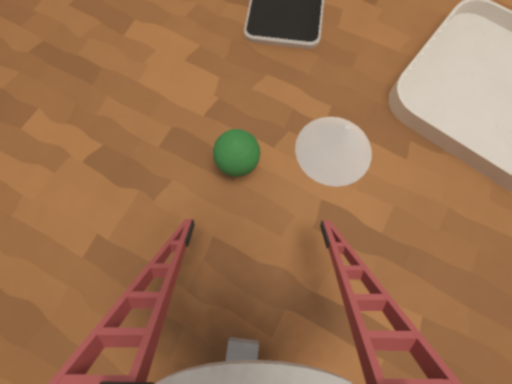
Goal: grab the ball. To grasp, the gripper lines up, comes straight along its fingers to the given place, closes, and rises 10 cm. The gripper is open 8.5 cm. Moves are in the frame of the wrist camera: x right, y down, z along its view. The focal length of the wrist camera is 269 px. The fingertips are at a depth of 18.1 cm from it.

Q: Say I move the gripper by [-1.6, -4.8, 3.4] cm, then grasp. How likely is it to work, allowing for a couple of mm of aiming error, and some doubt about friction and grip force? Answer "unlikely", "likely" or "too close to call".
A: too close to call

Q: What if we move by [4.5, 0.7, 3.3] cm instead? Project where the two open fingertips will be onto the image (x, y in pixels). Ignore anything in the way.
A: [260, 226] and [367, 227]

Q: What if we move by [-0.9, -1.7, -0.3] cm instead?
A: [179, 196] and [307, 197]

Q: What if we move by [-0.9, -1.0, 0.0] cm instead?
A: [181, 207] and [307, 208]
